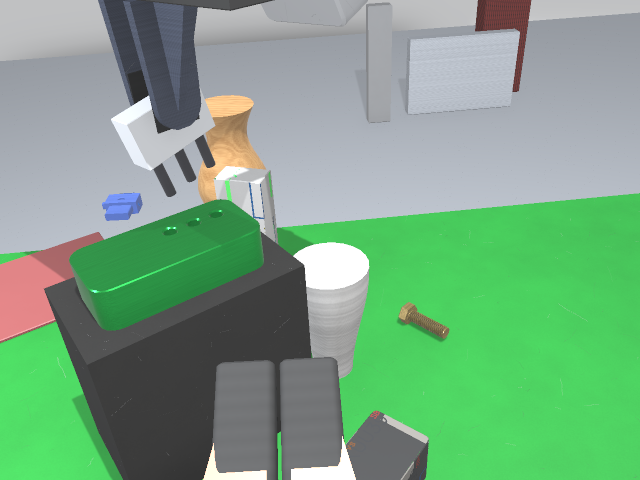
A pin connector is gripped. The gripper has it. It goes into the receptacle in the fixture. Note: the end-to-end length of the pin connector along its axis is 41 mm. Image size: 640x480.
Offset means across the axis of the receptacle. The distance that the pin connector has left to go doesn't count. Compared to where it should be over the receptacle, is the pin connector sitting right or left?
right

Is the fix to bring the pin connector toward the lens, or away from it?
Toward the lens, 4.8 mm.

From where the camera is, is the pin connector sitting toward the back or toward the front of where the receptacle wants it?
back

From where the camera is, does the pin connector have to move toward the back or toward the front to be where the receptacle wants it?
front

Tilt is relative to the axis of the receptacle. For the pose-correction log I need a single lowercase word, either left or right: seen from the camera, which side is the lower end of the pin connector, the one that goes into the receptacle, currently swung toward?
right

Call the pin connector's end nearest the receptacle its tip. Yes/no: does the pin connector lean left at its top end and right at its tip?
yes

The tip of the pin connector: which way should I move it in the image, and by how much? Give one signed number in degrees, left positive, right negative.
12.4°

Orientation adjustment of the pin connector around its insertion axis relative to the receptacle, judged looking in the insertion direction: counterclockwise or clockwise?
clockwise

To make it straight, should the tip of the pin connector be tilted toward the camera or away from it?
The tip should be tilted 4.2° toward the camera.
